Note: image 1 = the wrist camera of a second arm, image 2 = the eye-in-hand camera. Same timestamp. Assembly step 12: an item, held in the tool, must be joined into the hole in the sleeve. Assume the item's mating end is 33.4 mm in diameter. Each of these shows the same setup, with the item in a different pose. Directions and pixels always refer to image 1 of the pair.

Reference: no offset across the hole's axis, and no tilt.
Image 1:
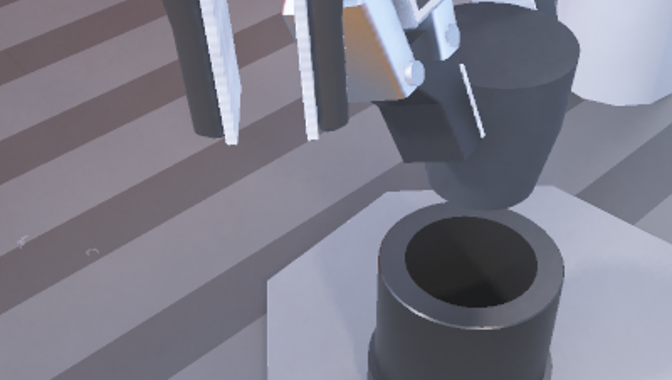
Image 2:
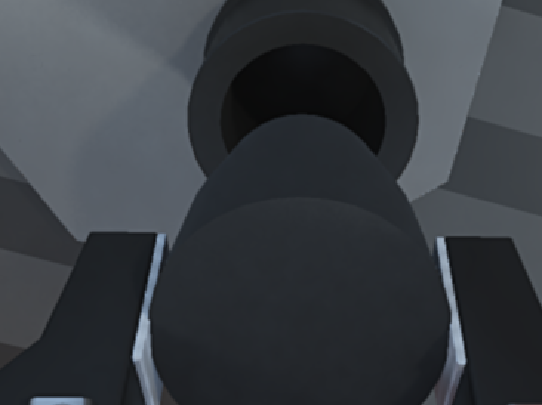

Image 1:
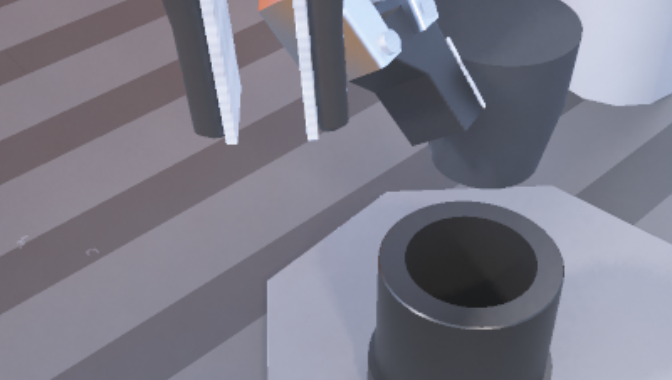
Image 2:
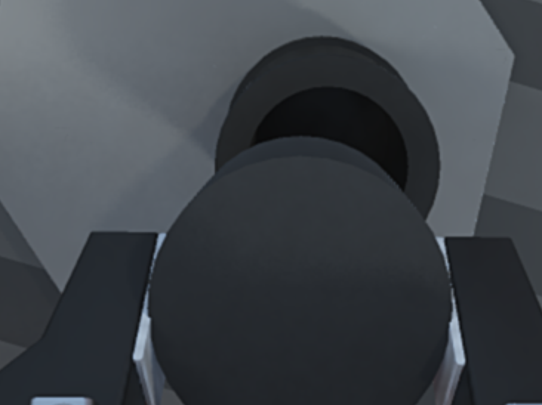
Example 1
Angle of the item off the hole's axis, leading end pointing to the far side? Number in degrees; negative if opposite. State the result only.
0

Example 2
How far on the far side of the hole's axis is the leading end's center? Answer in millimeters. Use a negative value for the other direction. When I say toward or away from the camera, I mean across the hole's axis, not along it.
+5.6

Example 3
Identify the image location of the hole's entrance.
(471, 259)

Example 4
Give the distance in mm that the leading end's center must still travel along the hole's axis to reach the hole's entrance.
29.4 mm

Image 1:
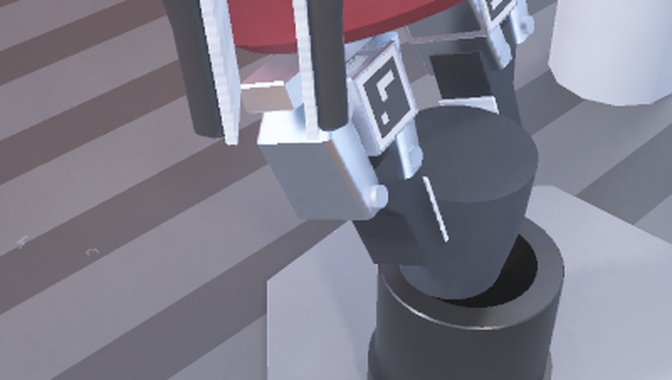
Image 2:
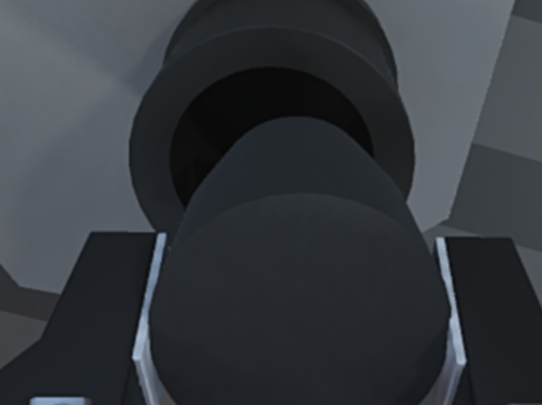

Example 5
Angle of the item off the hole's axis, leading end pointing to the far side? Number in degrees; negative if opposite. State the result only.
+2

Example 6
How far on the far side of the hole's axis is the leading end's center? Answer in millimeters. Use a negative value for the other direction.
-2.2

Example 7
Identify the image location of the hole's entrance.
(471, 259)

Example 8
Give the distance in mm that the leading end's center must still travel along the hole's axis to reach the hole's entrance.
0.6 mm

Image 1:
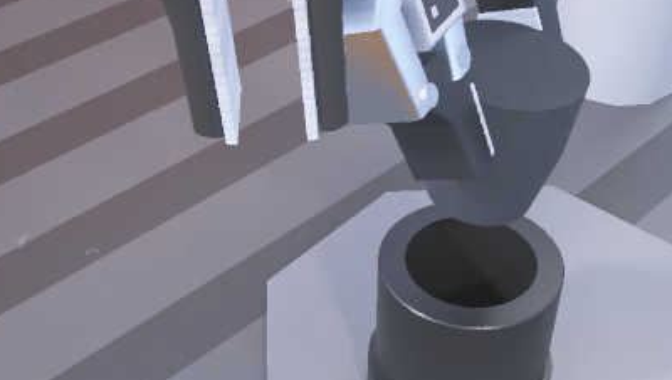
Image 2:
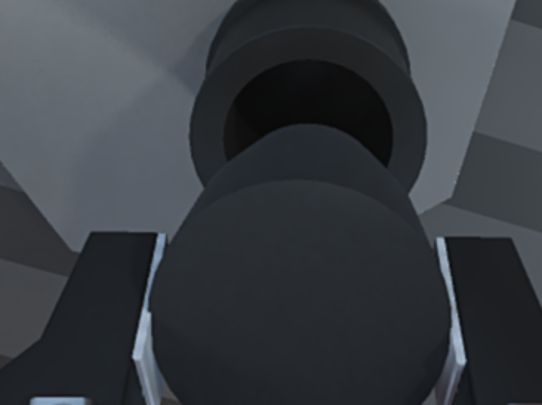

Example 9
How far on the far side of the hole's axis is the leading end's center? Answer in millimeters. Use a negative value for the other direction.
+0.1

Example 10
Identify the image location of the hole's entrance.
(471, 259)

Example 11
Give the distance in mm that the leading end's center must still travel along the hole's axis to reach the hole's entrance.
23.1 mm

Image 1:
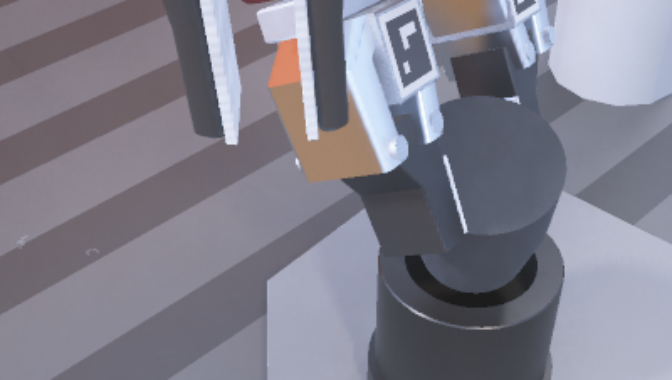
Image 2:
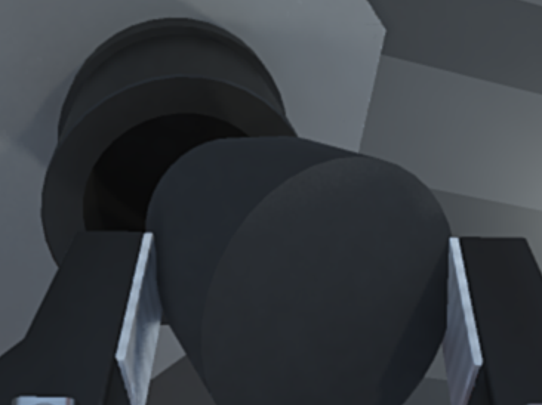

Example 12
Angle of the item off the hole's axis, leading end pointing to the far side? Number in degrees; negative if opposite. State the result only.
+19

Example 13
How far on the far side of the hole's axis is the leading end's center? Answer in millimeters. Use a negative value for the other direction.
-6.7

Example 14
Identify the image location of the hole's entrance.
(471, 259)

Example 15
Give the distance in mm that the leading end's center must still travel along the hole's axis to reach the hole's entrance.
11.0 mm

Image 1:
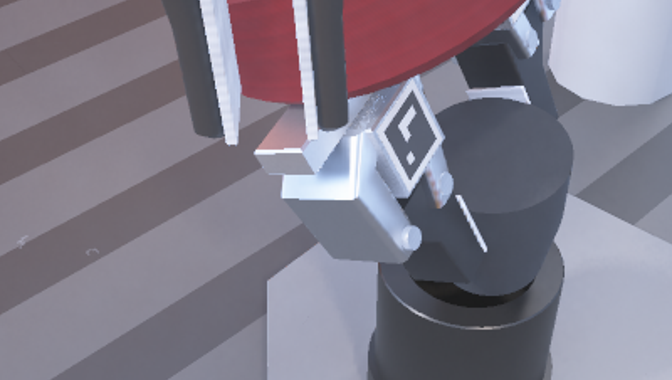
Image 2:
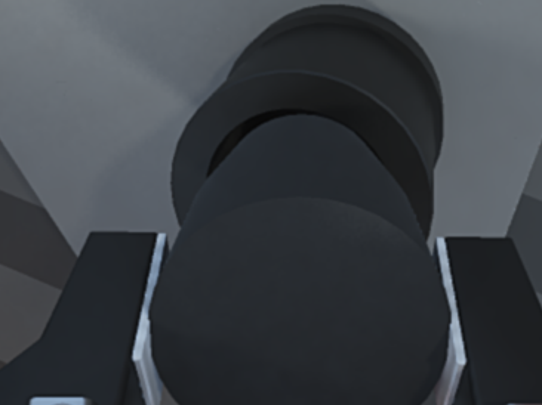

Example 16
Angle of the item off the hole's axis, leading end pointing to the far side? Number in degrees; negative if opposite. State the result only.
+10

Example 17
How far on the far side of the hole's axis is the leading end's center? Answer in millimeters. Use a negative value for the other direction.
-3.5

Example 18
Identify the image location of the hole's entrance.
(471, 259)

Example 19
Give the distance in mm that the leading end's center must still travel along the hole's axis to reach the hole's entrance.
6.2 mm
